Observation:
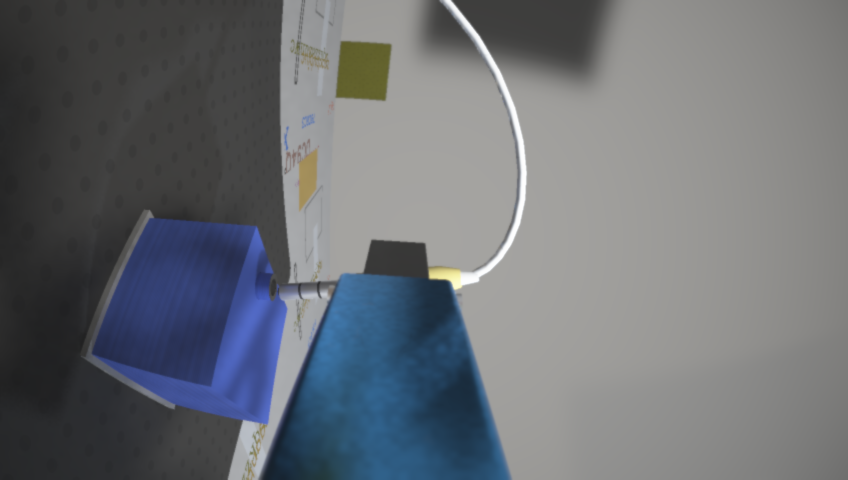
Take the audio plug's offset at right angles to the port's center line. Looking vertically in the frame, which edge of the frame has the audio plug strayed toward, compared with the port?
The bottom edge
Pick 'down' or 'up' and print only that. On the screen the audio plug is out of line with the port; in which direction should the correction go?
up
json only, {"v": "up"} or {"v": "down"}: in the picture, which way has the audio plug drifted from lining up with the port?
{"v": "down"}
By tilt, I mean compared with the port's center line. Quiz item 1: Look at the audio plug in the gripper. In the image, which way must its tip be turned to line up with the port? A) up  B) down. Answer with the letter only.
A
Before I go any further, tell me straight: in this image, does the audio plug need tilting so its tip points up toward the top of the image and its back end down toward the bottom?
Yes
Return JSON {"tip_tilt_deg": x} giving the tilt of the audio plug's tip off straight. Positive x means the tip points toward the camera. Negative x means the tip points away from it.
{"tip_tilt_deg": -11}
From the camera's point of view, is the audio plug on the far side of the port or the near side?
The far side
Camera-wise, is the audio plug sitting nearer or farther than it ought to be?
farther
